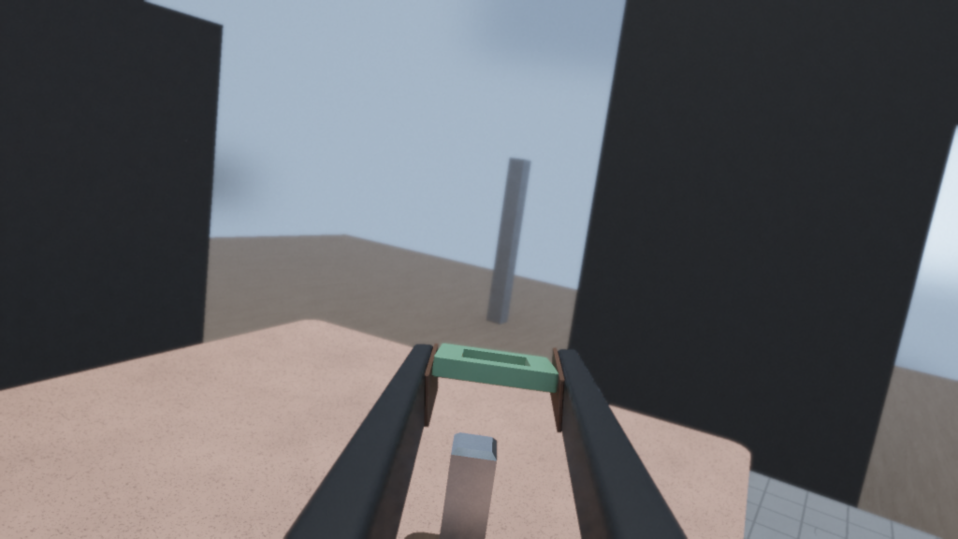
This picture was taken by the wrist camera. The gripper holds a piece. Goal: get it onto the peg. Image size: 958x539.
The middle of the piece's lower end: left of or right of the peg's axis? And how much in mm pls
2.5 mm right

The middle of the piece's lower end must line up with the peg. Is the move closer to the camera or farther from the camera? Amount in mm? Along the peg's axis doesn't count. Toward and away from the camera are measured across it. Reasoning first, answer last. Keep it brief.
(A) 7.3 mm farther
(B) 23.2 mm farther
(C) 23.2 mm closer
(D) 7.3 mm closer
Leading end at [493, 374], peg at [475, 441]
Gap along the axis ≈ 33.5 mm
Pushed straight on, it lands at [478, 475]
Its miss has a component of 32.5 px closer to the camera
Scale that way ≈ 1.4 px/mm
Offset = 32.5 / 1.4 = 23.2 mm
Answer: B

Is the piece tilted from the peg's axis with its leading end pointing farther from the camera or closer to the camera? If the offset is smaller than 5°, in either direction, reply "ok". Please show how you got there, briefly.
Leading end at [493, 374]
10 mm back along its center line: [497, 342]
If it were straight, that would be at [497, 343]
The difference has a component of 1.6 px farther from the camera
At about 0.91 px/mm, that's 1.6 / 0.91 = 1.8 mm
Its top leans asin(1.8 / 10) = 10° that way, so its leading end points closer to the camera
Answer: closer

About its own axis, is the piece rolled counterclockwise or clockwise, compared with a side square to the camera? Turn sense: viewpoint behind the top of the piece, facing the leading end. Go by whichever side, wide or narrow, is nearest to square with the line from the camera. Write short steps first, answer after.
Across its leading end, its midline runs from [436, 367] to [550, 382]
Square to the camera, that would run from [436, 366] to [550, 383]
So it's rolled about 2° counterclockwise
Answer: counterclockwise

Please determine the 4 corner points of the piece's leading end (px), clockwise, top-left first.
[440, 359], [544, 373], [557, 394], [431, 376]

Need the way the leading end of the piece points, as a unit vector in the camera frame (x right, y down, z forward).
[-0.14, 0.99, -0.01]
